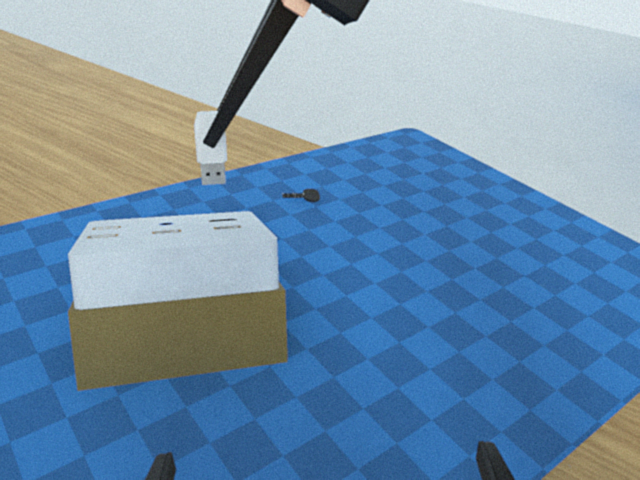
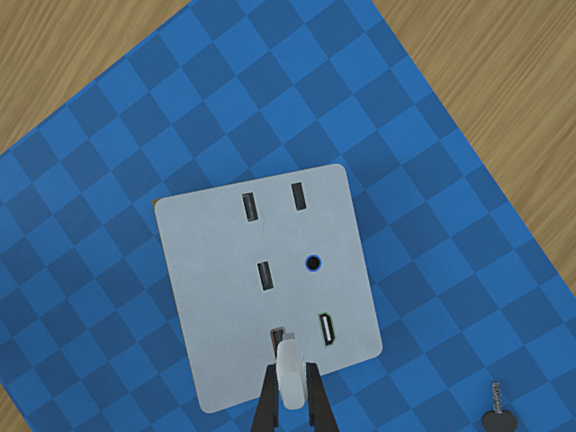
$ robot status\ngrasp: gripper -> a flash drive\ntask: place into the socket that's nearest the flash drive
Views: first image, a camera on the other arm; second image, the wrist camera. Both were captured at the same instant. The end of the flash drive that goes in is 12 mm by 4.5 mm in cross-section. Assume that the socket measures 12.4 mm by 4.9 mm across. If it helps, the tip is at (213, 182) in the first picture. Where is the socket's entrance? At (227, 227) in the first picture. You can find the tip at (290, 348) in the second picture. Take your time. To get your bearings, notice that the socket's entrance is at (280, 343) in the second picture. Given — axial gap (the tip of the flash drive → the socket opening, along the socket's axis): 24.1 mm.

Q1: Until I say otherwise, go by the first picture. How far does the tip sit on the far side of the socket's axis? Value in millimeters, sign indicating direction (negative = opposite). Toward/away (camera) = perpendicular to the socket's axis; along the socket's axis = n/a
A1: -1.0
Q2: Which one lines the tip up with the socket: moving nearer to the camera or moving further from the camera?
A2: Further
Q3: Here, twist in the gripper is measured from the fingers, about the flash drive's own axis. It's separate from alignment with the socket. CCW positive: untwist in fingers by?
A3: -7°
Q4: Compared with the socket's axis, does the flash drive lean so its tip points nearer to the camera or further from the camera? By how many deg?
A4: Further, 14°
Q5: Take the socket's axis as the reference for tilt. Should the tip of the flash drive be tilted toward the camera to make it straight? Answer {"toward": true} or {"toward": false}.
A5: {"toward": true}
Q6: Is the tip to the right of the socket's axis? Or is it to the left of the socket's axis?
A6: Left
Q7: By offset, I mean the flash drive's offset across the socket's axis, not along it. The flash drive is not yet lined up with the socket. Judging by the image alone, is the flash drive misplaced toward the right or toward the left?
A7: Toward the left
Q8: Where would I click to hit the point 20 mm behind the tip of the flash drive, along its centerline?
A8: (211, 145)
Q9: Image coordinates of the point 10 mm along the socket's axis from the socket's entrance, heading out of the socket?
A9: (226, 208)
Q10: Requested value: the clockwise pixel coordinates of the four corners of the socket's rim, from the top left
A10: (215, 227), (238, 225), (239, 227), (216, 229)
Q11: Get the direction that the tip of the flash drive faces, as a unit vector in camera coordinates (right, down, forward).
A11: [-0.02, 0.89, 0.45]
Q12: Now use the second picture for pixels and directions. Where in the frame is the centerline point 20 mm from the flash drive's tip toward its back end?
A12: (291, 368)
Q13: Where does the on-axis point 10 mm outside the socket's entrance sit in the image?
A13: (286, 350)
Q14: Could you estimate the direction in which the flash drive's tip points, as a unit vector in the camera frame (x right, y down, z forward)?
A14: [0.00, -0.01, 1.00]
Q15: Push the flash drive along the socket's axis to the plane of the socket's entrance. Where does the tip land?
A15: (276, 331)
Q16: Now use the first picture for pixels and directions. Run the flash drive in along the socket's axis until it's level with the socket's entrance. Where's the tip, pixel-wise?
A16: (216, 228)
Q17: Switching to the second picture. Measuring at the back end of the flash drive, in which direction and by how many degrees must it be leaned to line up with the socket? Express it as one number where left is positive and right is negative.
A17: -14°
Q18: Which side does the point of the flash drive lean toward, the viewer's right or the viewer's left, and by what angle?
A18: The viewer's right, 14°
